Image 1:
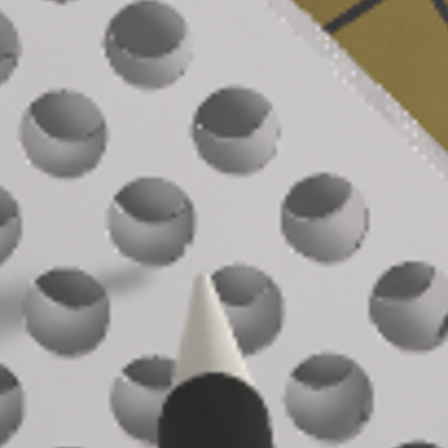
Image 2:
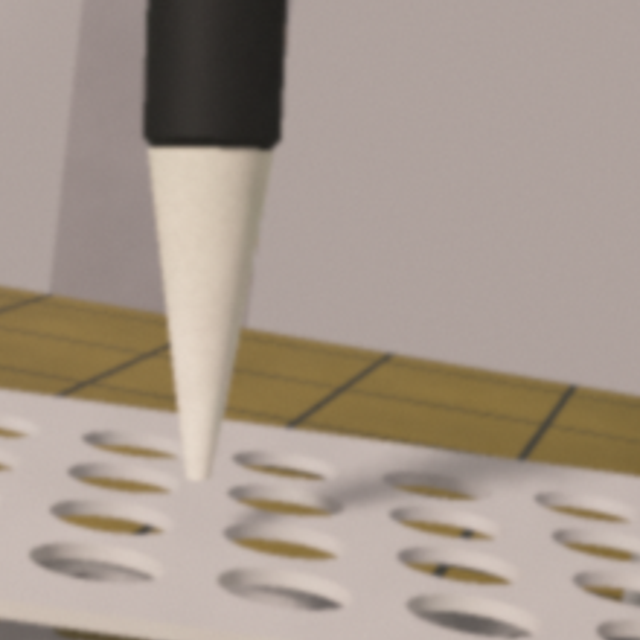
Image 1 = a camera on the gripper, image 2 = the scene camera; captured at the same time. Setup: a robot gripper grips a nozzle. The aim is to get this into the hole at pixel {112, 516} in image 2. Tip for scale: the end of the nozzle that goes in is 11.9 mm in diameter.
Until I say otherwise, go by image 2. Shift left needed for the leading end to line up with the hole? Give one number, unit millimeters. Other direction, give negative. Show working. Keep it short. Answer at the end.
Leading end at [198, 478], hole at [112, 516]
Gap along the axis ≈ 5.1 mm
Pushed straight in, it lands at [191, 529]
Its miss has a component of 80.4 px right
Scale that way ≈ 10.17 px/mm
Offset = 80.4 / 10.17 = 7.9 mm
So: 7.9
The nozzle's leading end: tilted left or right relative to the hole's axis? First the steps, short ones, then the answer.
Leading end at [198, 478]
30 mm back along its center line: [211, 161]
If it were straight, that would be at [242, 165]
The difference has a component of 31.5 px left
At about 10.69 px/mm, that's 31.5 / 10.69 = 2.9 mm
Its tail end leans asin(2.9 / 30) = 6° that way, so its leading end points right
So: right
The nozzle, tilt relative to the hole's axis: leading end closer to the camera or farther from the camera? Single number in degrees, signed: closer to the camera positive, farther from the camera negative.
6
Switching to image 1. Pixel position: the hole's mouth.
[239, 310]
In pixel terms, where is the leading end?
[202, 282]
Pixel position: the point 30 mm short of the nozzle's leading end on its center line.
[213, 416]
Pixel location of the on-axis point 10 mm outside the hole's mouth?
[244, 341]
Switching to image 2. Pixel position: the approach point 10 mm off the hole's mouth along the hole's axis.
[124, 417]
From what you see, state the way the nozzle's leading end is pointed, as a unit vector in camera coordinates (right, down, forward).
[-0.03, 0.97, 0.22]
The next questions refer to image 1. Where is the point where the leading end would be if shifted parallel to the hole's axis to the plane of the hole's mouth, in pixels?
[201, 267]
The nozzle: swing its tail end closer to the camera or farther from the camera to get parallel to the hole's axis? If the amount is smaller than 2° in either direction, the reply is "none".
closer
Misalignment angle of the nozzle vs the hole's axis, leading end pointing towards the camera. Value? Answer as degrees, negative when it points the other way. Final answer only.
8
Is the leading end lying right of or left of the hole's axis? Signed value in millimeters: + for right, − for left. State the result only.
-4.7
